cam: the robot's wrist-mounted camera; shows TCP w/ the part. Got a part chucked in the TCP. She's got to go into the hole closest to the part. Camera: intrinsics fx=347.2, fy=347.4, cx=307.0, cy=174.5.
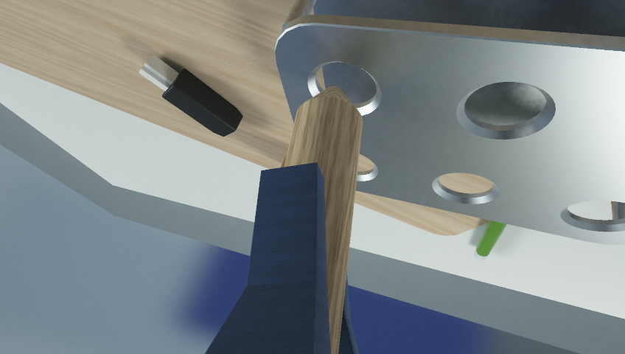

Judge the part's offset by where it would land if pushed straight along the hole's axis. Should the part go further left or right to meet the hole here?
right
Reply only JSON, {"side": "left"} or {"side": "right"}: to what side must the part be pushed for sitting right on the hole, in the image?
{"side": "right"}
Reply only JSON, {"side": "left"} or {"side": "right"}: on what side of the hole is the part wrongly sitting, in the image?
{"side": "left"}
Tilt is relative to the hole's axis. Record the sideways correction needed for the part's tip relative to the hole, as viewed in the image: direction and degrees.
Right, 9°
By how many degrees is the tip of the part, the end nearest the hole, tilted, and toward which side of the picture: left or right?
9° to the left
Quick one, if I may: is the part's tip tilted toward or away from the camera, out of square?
Away
